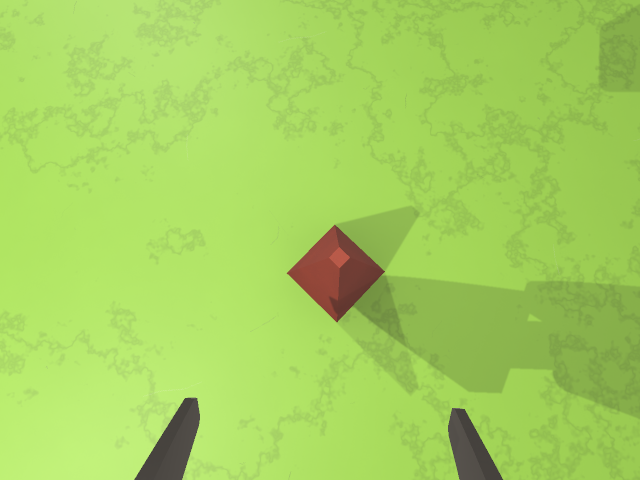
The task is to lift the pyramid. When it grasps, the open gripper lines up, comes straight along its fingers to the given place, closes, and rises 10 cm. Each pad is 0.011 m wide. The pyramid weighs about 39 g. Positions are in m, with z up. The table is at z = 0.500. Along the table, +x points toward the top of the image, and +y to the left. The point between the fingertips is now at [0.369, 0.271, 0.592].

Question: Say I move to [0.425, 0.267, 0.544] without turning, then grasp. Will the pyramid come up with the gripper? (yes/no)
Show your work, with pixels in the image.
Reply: Open fingertips: [245, 259] and [419, 264]
Their height above the table: 0.044 m
Way in: clear.
The fingers overlap it by 0.018 m from their tips.
Width at the pads: 0.024 m
Once gripped, the pads press on it about 25° from head-on.
Weight: about 39 g
Center of mass: [336, 268]
The pads can hold that.
Answer: yes
